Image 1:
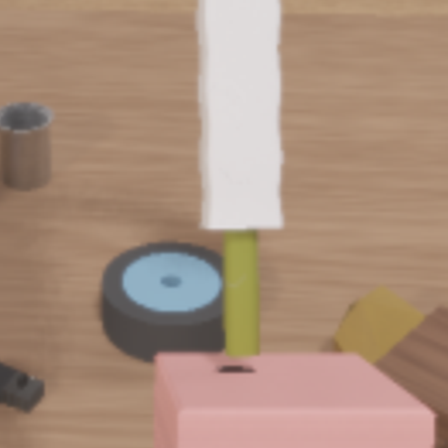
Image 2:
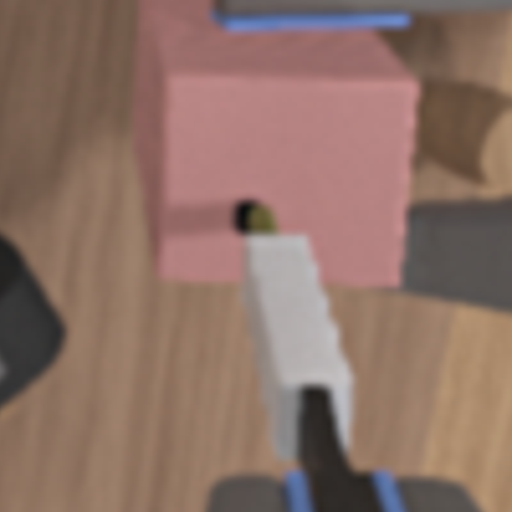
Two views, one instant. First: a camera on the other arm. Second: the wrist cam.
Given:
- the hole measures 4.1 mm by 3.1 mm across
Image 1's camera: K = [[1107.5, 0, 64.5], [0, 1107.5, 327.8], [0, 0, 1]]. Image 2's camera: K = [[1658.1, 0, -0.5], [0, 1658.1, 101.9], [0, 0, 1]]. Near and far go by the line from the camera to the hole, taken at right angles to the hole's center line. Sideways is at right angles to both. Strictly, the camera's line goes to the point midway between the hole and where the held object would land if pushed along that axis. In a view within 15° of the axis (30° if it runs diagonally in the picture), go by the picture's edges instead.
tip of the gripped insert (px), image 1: [242, 354]
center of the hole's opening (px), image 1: [235, 369]
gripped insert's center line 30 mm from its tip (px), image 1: [238, 61]
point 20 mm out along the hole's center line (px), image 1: [240, 180]
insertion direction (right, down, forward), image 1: [0.00, 0.99, 0.17]
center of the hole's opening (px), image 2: [247, 217]
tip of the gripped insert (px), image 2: [261, 219]
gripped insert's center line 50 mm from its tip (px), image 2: [322, 456]
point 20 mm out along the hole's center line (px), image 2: [271, 287]
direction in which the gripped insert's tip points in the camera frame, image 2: [0.05, -0.31, 0.95]
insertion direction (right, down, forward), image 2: [0.03, -0.27, 0.96]
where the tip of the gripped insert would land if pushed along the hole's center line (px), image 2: [259, 213]
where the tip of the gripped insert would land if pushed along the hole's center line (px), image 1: [242, 372]

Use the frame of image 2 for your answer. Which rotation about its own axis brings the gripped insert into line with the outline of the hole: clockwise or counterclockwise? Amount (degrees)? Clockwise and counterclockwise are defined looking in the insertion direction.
Unclear from this view: probably between 29.0° clockwise and 7.0° counterclockwise. A closer look or another angle would help.

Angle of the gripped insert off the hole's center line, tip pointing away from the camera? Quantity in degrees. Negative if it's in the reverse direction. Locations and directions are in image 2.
-1.4

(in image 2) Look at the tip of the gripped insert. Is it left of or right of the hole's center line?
right

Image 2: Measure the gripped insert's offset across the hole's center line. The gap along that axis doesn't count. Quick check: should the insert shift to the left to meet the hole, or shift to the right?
It should shift to the left.

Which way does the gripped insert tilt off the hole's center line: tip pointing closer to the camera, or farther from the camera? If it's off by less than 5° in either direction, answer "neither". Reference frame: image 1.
neither
